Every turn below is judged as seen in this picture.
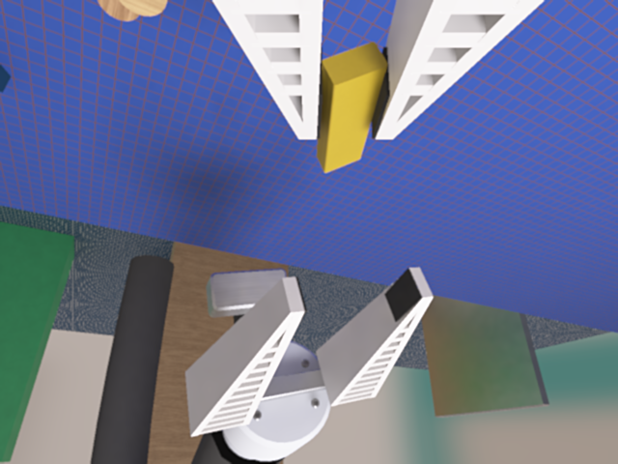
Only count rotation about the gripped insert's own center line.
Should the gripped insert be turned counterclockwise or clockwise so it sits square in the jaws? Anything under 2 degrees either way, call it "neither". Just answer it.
clockwise

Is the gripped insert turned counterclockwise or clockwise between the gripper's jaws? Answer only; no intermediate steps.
counterclockwise
